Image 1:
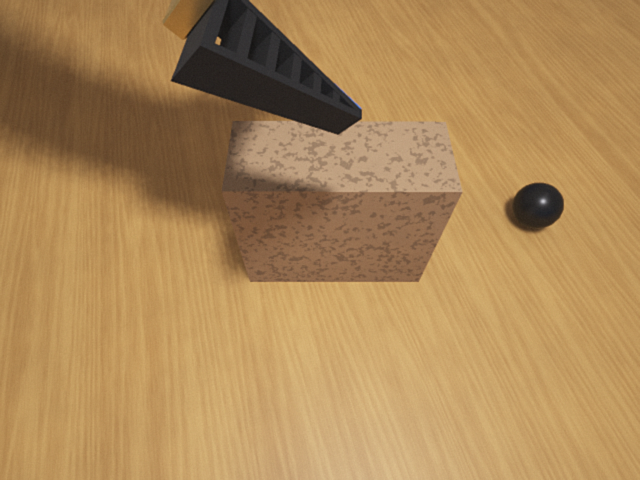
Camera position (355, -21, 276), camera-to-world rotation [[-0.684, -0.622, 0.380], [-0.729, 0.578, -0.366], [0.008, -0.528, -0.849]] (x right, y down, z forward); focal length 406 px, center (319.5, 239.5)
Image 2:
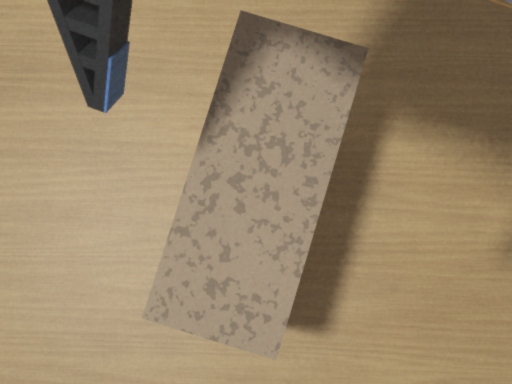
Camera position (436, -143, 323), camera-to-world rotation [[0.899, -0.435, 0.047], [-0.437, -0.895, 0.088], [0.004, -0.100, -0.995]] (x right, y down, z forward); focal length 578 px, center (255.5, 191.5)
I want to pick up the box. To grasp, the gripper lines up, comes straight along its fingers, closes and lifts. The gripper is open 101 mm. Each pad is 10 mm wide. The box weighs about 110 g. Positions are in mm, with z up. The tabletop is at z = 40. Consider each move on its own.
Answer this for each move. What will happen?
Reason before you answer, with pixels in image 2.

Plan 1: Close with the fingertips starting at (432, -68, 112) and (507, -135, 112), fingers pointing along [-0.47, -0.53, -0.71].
Open fingertips: (155, 72) and (418, 145)
Their height above the table: 72 mm
Way in: clear.
The fingers overlap it by 31 mm from their tips.
Width at the pads: 45 mm
Once gripped, the pads press on it head-on.
Weight: about 110 g
Center of mass: (257, 193)
The pads can hold that.
Answer: It's held firmly, and lifts cleanly.

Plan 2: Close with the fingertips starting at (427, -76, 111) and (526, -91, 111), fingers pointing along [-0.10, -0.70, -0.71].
Open fingertips: (152, 99) and (407, 21)
Their height above the table: 71 mm
Way in: clear.
The fingers overlap it by 25 mm from their tips.
They meet a corner or a slope.
That's too steep for friction to hold.
Answer: It slips out as the fingers close.

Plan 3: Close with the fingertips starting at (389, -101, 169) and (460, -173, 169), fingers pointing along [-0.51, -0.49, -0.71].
Open fingertips: (26, 181) and (385, 313)
Their height above the table: 129 mm
Way in: clear.
Between the pads: nothing. They close 48 mm to the side of it.
Answer: The fingers miss it, and close on air.
